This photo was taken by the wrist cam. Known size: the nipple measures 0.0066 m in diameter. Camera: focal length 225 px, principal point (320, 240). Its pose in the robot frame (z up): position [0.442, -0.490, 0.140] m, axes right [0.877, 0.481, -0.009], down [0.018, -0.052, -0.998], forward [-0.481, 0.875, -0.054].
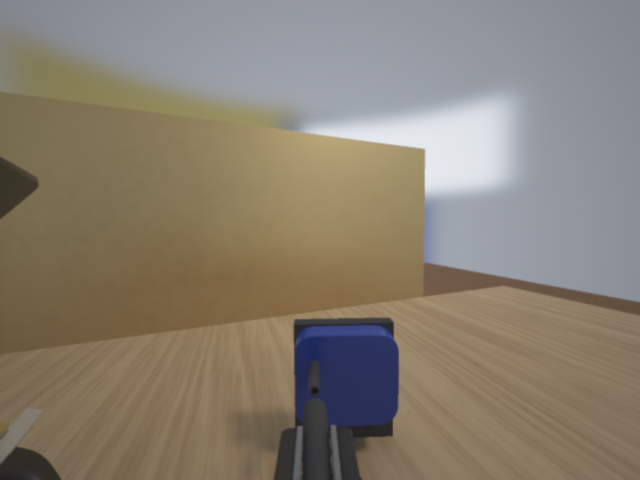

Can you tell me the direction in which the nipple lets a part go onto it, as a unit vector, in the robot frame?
[-0.50, 0.86, 0.00]
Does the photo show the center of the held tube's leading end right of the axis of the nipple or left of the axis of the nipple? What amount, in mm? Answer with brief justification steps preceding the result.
Leading end at (314, 408), nipple at (314, 391)
Gap along the axis ≈ 10.8 mm
Pushed straight on, it lands at (314, 391)
Its miss has a component of 0.0 px left
Scale that way ≈ 1.99 px/mm
Offset = 0.0 / 1.99 = 0.0 mm
Final answer: 0.0 mm
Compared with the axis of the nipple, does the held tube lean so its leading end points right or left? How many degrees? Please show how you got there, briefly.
Leading end at (314, 408)
20 mm back along its center line: (316, 455)
If it were straight, that would be at (314, 452)
The difference has a component of 2.0 px right
At about 2.73 px/mm, that's 2.0 / 2.73 = 0.7 mm
Its back end leans asin(0.7 / 20) = 2° that way, so its leading end points left
Final answer: left, 2°
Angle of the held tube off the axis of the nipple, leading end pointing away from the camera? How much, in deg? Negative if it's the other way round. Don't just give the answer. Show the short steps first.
Leading end at (314, 408)
20 mm back along its center line: (316, 455)
If it were straight, that would be at (314, 452)
The difference has a component of 3.3 px away from the camera
At about 2.58 px/mm, that's 3.3 / 2.58 = 1.3 mm
Its back end leans asin(1.3 / 20) = 4° that way, so its leading end points towards the camera
Final answer: -4
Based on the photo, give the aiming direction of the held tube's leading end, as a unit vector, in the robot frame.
[-0.53, 0.84, 0.07]
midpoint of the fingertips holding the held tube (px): (316, 432)
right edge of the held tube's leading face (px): (326, 407)
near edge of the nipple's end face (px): (314, 386)
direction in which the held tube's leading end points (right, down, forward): [-0.06, -0.12, 0.99]
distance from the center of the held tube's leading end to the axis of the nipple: 0.1 mm
